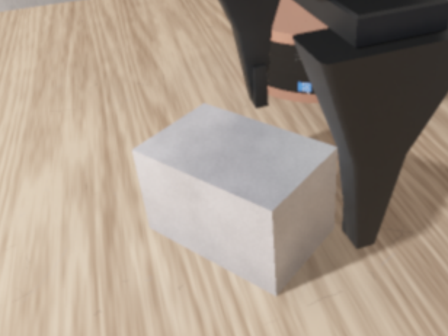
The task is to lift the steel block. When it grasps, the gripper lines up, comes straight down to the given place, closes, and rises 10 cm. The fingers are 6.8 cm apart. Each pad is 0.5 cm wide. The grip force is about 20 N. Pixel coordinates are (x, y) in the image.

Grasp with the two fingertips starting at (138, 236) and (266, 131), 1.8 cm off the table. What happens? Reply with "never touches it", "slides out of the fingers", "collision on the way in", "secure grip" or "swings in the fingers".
secure grip
